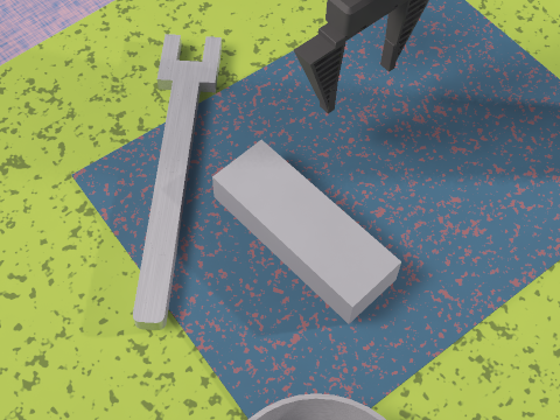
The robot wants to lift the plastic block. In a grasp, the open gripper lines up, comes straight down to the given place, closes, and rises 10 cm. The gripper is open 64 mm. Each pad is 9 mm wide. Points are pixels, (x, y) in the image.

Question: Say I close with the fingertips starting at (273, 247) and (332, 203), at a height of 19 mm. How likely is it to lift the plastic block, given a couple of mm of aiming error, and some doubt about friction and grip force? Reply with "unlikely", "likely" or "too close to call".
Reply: likely
